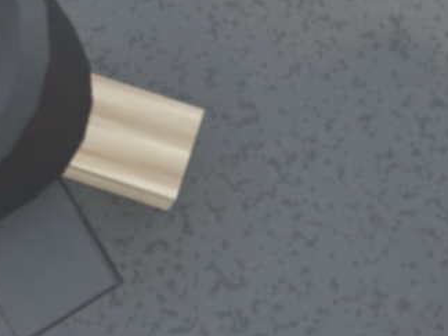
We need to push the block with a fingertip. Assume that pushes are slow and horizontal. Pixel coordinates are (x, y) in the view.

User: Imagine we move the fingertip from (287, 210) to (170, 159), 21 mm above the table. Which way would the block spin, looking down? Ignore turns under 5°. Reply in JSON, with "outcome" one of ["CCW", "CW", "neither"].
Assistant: {"outcome": "neither"}
